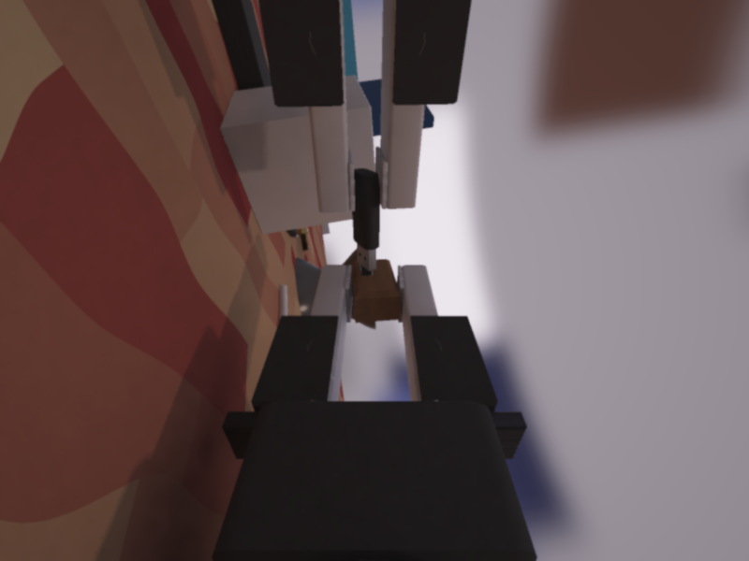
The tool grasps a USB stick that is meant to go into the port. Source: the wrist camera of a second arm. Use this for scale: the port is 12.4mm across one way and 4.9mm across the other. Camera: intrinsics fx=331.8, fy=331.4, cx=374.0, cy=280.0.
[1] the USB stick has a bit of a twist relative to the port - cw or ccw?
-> ccw

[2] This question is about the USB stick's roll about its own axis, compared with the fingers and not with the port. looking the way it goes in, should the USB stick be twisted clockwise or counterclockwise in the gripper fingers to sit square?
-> clockwise

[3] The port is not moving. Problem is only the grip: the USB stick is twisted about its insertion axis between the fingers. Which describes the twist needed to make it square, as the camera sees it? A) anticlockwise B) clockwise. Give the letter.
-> B
